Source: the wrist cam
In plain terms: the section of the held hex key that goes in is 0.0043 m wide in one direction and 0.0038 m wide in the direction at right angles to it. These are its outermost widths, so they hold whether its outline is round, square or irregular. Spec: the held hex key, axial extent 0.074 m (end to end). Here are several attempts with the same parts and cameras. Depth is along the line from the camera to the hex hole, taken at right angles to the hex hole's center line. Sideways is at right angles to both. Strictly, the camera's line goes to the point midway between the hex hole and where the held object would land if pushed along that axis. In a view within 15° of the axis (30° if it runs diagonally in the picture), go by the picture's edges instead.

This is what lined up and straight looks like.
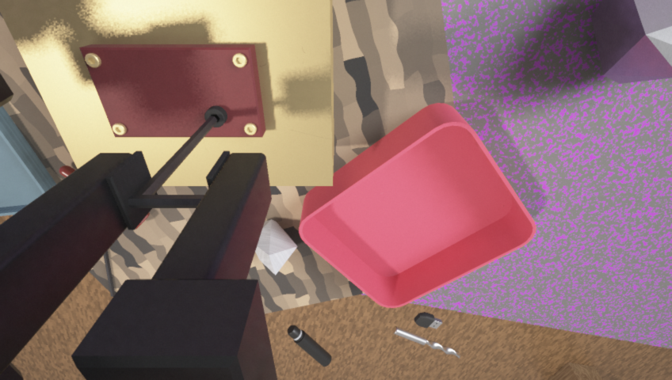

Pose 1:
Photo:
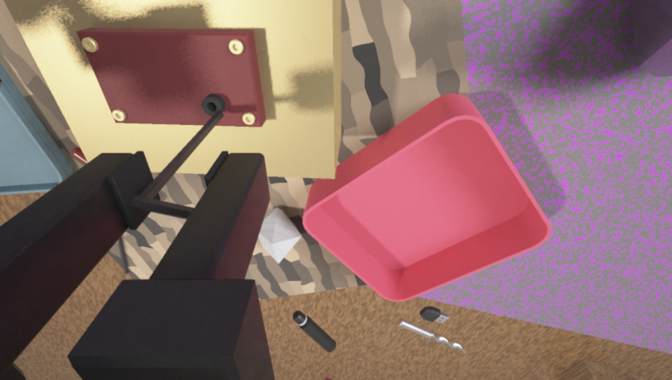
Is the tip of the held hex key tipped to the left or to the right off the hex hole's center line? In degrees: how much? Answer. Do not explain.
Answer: Left, 1 degree
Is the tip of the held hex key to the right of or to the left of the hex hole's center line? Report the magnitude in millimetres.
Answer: Right, 5.0 mm
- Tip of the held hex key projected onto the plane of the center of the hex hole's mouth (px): (220, 114)

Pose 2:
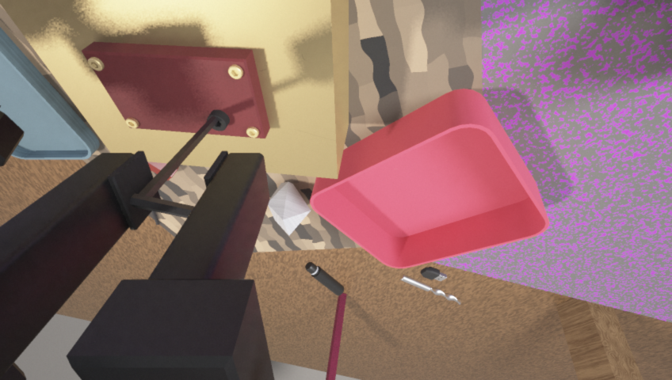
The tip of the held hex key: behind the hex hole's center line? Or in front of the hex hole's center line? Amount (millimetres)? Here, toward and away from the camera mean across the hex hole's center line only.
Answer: In front, 2.4 mm
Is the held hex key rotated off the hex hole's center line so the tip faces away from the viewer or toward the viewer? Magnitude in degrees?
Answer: Away, 18 degrees
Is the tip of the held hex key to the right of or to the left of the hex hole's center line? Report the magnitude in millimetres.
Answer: Left, 1.9 mm
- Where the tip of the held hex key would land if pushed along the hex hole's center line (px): (214, 118)

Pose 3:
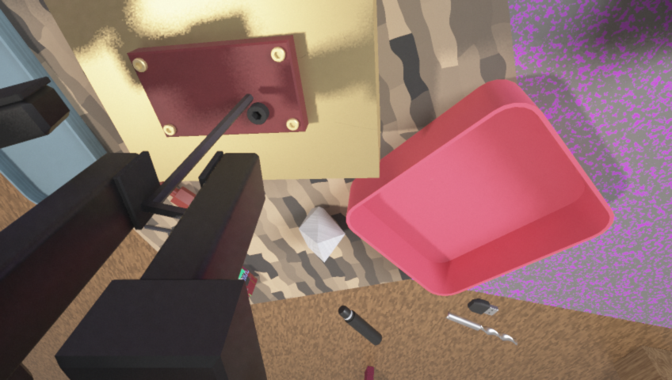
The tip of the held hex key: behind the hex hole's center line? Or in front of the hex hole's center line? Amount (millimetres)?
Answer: In front, 7.4 mm
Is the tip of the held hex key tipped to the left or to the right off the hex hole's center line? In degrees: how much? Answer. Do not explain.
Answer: Right, 2 degrees
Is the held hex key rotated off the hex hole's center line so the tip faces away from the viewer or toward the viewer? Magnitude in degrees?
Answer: Toward, 12 degrees
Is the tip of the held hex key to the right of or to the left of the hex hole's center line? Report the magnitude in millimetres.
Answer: Left, 7.8 mm
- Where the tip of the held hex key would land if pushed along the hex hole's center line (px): (251, 95)

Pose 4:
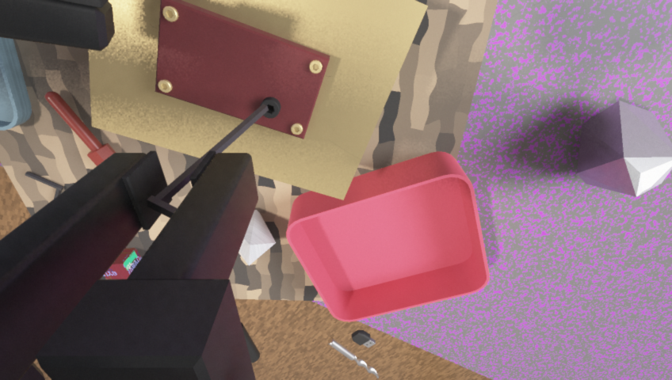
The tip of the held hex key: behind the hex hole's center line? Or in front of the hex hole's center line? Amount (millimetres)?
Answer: In front, 3.7 mm
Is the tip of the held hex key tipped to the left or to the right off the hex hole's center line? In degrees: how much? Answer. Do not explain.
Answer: Right, 11 degrees
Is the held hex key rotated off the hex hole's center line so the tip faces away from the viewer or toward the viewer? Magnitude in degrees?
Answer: Toward, 18 degrees
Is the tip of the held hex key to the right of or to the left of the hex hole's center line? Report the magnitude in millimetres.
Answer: Left, 2.3 mm
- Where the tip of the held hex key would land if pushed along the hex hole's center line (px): (268, 101)

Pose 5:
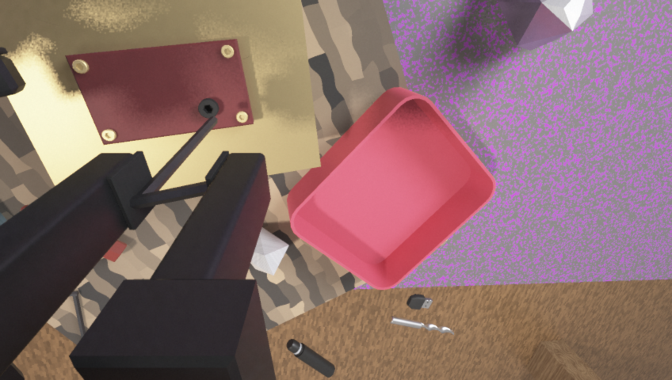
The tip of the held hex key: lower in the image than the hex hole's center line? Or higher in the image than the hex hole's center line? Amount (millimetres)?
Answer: Lower, 2.2 mm
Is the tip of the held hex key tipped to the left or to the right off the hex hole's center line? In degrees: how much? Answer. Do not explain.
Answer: Right, 13 degrees
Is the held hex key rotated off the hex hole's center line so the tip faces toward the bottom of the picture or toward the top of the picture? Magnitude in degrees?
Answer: Up, 7 degrees
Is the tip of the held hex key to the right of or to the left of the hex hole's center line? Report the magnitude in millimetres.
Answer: Right, 4.5 mm
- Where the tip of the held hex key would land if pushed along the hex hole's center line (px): (217, 112)

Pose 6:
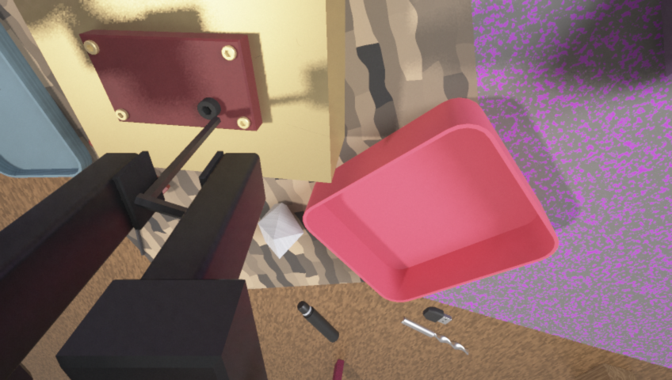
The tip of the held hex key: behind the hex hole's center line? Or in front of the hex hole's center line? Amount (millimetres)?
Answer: In front, 0.9 mm
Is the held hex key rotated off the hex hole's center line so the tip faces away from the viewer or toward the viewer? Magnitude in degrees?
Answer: Away, 10 degrees
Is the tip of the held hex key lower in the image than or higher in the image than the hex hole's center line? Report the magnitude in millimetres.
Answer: Lower, 6.3 mm
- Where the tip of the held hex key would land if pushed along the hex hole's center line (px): (217, 119)

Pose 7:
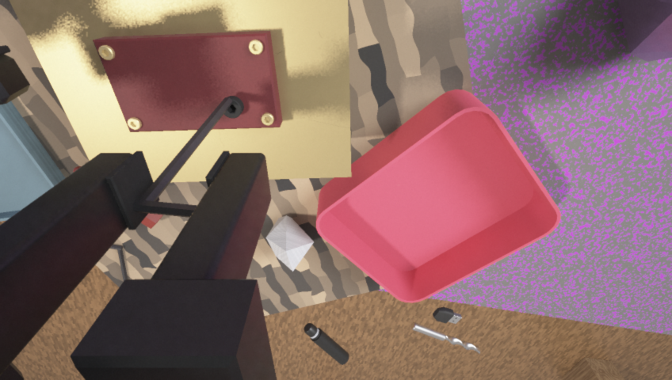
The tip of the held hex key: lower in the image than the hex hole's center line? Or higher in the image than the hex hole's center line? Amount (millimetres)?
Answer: Higher, 4.6 mm
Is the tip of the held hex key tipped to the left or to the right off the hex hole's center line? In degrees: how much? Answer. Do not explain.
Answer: Right, 8 degrees
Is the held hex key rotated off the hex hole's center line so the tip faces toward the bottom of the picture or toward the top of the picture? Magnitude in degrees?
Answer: Up, 10 degrees
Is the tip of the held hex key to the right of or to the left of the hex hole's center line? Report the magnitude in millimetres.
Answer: Left, 0.1 mm
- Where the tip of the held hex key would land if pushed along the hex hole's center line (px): (229, 99)
